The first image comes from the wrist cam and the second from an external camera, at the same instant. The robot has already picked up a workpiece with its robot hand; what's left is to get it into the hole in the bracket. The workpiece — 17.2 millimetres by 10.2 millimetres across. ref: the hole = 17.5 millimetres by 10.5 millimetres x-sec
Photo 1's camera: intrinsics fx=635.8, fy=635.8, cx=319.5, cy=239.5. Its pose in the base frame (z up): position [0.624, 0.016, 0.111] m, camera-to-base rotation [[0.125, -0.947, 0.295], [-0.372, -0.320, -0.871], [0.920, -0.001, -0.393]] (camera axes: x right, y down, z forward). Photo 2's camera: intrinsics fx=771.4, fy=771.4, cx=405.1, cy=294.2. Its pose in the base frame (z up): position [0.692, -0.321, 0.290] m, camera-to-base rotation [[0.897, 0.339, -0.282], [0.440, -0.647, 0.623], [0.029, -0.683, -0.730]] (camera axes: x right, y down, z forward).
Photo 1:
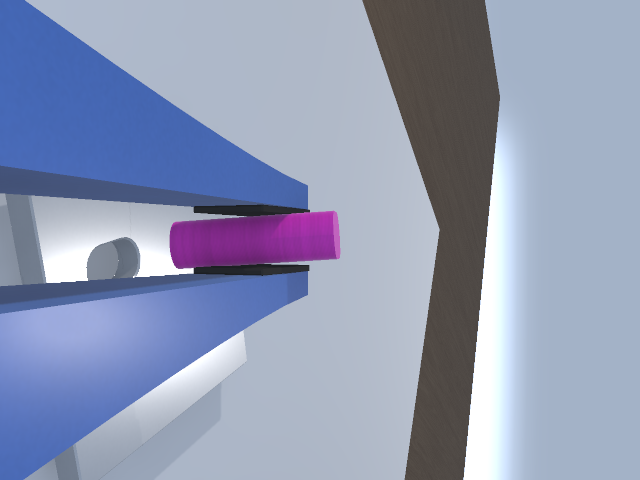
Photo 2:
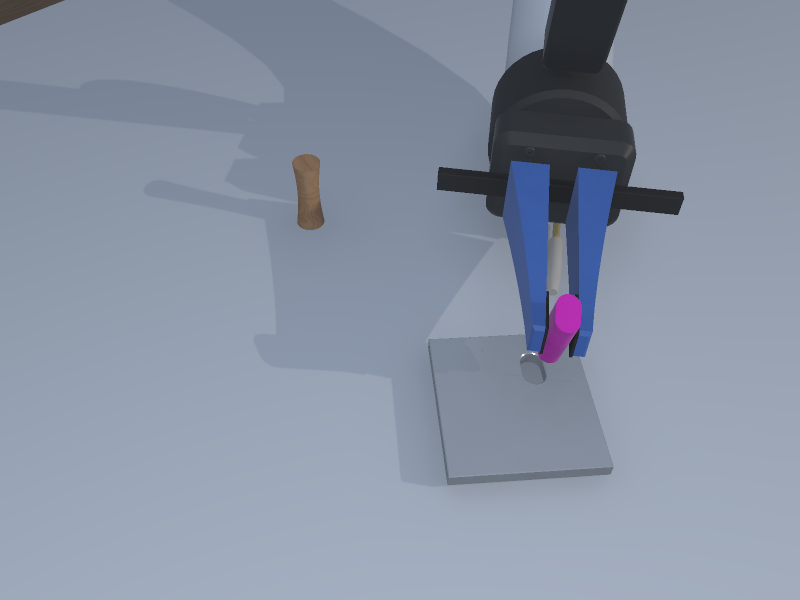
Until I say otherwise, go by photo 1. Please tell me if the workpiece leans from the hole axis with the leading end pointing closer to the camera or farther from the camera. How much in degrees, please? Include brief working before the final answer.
If it were straight, the workpiece would be seen about 55° from end-on
It's seen about 72° from end-on
Its tail end leans 72 - 55 = 17° farther from the camera, so its leading end points closer to the camera
=> Closer, 17°
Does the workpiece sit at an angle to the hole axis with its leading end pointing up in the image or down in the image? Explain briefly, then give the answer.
Leading end at (182, 245)
30 mm back along its center line: (317, 236)
If it were straight, that would be at (306, 245)
The difference has a component of 10.4 px up in the image
At about 4.77 px/mm, that's 10.4 / 4.77 = 2.2 mm
Its tail end leans asin(2.2 / 30) = 4° that way, so its leading end points down in the image
=> Down
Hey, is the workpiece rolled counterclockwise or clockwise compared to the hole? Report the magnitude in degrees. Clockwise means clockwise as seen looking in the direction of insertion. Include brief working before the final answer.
Across its leading end, its midline runs from (181, 222) to (183, 268)
Matched to the hole, that would run from (179, 222) to (185, 267)
So it's rolled about 13° clockwise
=> Clockwise, 13°
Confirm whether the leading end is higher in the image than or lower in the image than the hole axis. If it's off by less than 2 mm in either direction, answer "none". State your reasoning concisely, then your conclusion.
Leading end at (182, 245), hole at (115, 264)
Gap along the axis ≈ 18.3 mm
Pushed straight in, it lands at (116, 245)
Its miss has a component of 19.8 px up in the image
Scale that way ≈ 4.31 px/mm
Offset = 19.8 / 4.31 = 4.6 mm
=> Higher
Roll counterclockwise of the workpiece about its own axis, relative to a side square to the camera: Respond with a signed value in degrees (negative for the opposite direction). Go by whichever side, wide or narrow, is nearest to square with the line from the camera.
-1
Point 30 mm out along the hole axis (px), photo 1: (226, 266)
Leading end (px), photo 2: (549, 344)
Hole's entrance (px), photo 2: (533, 368)
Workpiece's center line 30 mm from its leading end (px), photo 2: (566, 317)
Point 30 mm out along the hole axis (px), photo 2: (543, 325)
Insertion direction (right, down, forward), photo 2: [-0.03, 0.68, 0.73]
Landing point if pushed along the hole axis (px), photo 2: (543, 370)
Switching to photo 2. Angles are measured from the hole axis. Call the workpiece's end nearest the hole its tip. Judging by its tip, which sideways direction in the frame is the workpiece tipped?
Left
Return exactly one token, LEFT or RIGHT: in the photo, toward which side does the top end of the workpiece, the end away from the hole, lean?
RIGHT
